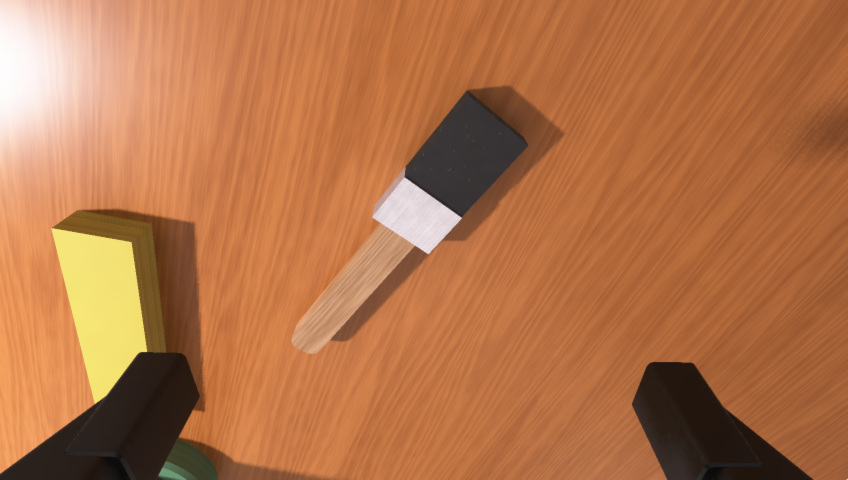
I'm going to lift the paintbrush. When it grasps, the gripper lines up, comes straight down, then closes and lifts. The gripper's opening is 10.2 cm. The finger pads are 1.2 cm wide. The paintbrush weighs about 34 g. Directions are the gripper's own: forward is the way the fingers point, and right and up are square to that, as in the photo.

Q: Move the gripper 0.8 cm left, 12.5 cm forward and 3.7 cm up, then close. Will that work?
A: No.

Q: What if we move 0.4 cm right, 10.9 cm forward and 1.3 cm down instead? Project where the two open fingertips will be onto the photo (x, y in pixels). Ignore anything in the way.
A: [318, 208] and [542, 213]

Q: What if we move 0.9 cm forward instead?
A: [211, 346] and [622, 354]

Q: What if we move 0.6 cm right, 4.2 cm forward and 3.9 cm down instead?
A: [289, 360] and [576, 365]

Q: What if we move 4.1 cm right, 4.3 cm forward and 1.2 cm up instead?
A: [388, 237] and [729, 245]

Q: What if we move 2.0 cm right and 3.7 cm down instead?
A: [302, 471] and [675, 477]

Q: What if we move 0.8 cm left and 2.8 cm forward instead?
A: [209, 299] and [570, 306]
